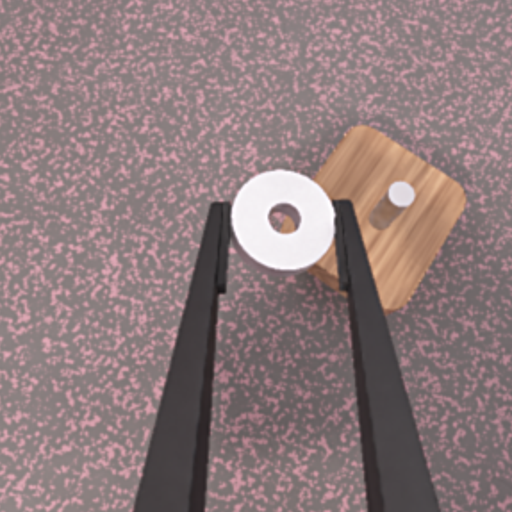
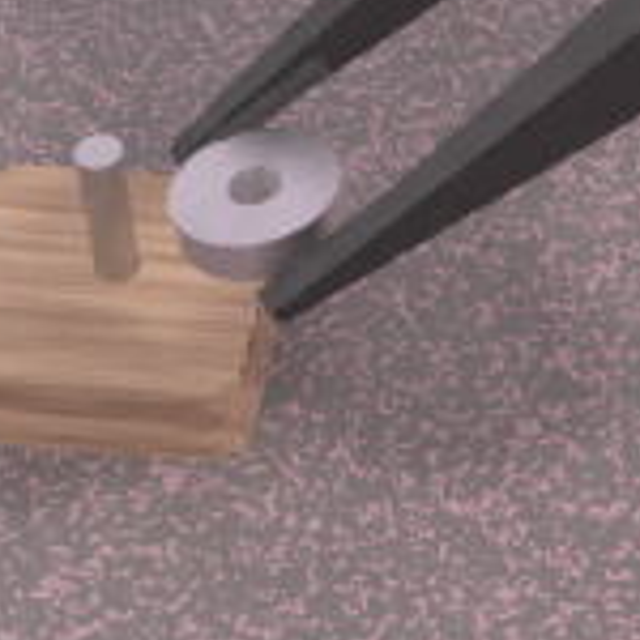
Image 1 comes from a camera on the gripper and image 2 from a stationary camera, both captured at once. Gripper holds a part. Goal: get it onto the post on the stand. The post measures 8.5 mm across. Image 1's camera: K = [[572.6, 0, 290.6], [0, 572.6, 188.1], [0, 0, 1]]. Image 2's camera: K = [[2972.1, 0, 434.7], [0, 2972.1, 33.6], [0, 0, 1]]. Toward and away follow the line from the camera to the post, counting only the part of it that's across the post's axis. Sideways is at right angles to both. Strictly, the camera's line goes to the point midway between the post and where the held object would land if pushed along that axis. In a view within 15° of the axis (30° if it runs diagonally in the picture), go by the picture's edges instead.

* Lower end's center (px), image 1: (279, 227)
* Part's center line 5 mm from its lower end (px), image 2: (258, 200)
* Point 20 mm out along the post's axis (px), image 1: (420, 172)
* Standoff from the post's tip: 11 mm
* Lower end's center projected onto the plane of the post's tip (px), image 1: (276, 237)
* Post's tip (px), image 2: (98, 151)
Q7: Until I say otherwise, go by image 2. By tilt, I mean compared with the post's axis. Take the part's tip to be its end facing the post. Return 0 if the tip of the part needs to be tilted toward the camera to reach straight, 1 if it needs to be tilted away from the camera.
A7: 1
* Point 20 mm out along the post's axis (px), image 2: (84, 69)
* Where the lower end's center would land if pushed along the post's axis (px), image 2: (269, 268)
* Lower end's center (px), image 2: (264, 222)
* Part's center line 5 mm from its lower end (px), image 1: (282, 222)
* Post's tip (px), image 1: (401, 193)
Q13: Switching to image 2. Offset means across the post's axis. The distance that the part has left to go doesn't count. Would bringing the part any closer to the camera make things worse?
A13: Yes
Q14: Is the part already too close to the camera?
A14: Yes
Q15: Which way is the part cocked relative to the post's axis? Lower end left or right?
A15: Right
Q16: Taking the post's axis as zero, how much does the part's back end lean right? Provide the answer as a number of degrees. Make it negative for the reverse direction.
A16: -6
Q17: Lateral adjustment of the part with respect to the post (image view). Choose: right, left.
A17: Left
